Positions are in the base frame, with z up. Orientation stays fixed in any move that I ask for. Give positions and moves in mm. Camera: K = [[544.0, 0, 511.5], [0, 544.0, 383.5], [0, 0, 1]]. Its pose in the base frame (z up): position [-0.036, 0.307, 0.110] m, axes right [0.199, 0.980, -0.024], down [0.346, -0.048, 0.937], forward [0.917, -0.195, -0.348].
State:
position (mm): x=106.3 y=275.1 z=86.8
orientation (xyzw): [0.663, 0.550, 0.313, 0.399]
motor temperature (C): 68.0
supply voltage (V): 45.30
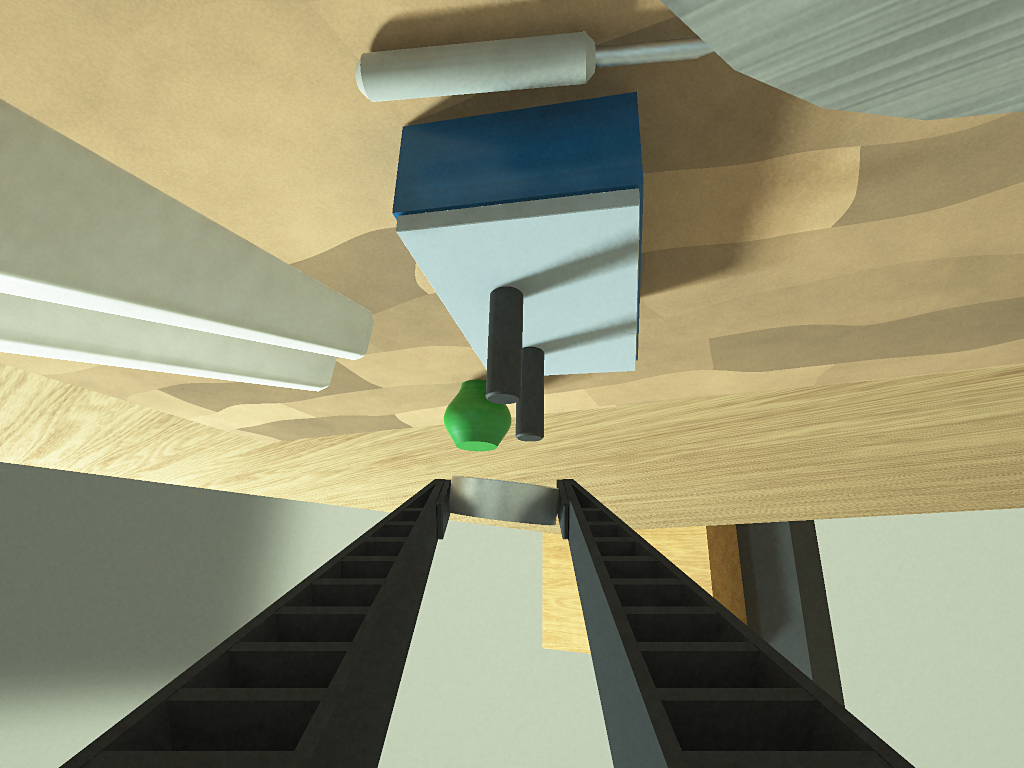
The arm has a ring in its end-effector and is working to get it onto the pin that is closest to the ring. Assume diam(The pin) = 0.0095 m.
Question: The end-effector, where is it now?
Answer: x=106.3 y=275.1 z=86.8
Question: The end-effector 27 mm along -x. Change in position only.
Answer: x=-27.0 y=0.0 z=0.0
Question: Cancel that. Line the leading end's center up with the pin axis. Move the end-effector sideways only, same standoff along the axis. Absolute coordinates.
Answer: x=102.5 y=274.7 z=86.8
